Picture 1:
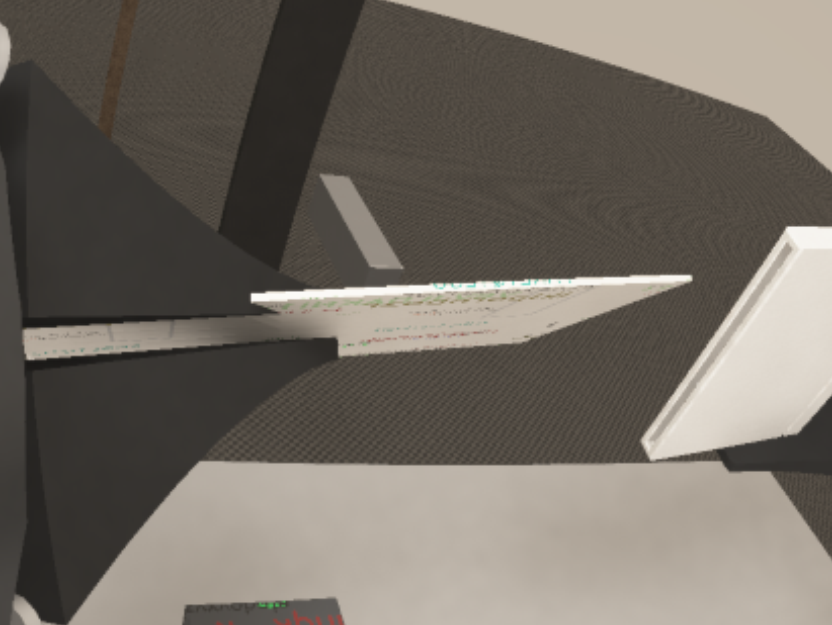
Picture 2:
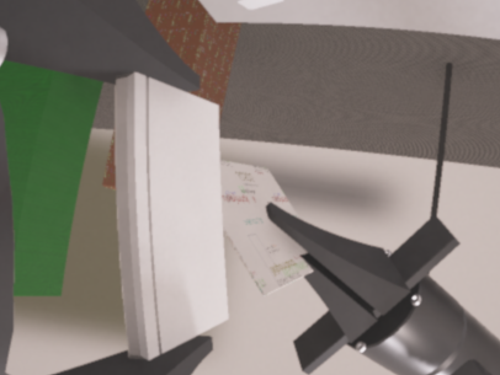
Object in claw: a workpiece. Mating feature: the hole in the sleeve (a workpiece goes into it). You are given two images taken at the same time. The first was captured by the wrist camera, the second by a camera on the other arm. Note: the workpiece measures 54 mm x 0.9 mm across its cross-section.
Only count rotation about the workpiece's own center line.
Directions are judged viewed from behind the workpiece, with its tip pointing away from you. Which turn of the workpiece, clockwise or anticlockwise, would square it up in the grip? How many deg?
9 degrees clockwise

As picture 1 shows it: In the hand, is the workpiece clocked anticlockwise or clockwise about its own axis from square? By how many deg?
9 degrees anticlockwise

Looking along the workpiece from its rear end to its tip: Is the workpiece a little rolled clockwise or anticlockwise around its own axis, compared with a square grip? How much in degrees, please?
9 degrees anticlockwise
